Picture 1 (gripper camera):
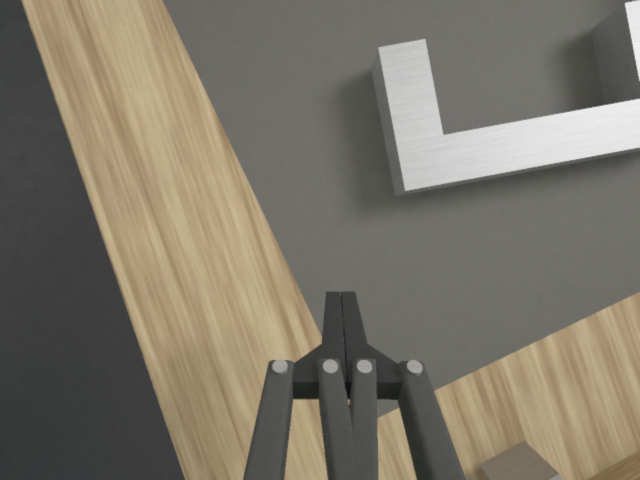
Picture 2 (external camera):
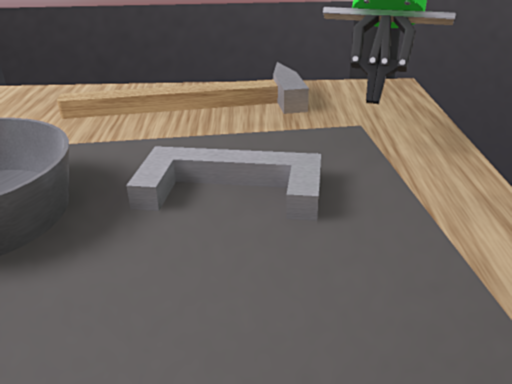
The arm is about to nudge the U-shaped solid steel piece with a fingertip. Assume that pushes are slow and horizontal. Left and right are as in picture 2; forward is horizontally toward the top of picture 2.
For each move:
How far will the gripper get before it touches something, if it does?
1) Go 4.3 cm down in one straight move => All the way
